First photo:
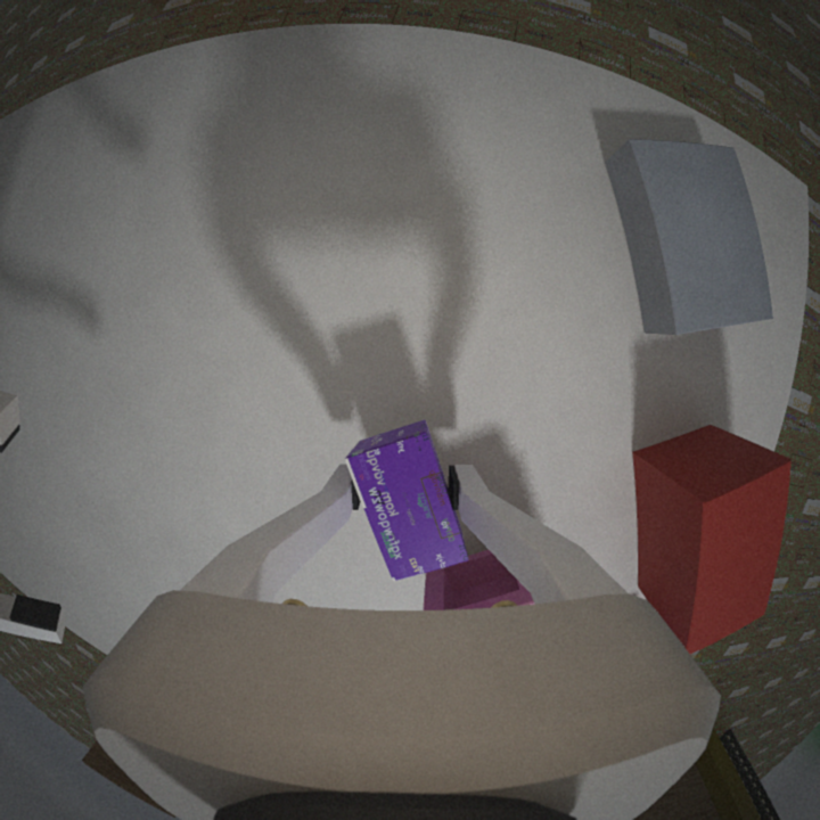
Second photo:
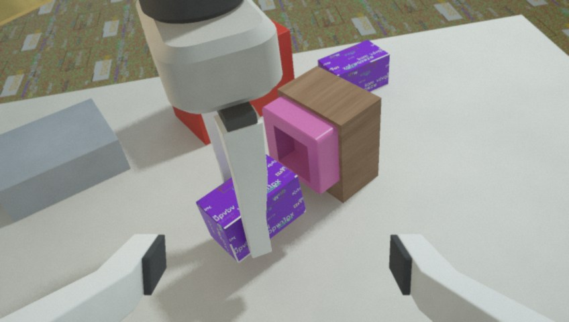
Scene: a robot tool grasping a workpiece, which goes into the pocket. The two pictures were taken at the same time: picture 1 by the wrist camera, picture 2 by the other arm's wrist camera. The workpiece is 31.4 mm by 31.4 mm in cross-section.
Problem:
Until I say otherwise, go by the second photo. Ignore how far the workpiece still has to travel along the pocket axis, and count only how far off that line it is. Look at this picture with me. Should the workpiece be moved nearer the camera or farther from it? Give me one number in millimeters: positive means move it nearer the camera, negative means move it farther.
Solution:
-9.6 mm

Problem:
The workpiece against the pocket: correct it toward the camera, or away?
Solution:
away

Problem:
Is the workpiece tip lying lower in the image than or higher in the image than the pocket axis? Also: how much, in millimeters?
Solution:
Lower, 12.8 mm

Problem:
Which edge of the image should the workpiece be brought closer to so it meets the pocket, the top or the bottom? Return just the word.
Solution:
top

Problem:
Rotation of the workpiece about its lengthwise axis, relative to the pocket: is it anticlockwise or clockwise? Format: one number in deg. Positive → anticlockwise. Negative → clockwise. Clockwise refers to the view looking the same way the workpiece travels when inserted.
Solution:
4.2

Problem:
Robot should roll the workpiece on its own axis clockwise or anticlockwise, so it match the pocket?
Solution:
clockwise

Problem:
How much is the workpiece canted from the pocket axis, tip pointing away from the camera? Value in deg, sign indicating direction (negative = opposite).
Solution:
-4.3

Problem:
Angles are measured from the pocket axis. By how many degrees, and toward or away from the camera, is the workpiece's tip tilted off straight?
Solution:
4.3 degrees, toward the camera.

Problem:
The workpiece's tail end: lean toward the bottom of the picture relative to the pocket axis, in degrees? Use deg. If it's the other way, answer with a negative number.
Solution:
0.8
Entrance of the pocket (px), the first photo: [478, 578]
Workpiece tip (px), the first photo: [430, 554]
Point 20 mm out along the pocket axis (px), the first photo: [464, 543]
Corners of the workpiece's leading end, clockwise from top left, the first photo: [398, 548], [460, 530], [467, 560], [394, 580]
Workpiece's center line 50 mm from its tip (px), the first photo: [392, 447]
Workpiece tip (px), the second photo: [286, 182]
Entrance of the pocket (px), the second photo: [292, 154]
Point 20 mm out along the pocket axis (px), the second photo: [269, 169]
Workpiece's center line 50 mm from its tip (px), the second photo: [222, 228]
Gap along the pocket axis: 19.4 mm
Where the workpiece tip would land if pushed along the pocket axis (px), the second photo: [308, 166]
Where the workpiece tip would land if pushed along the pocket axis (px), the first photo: [444, 587]
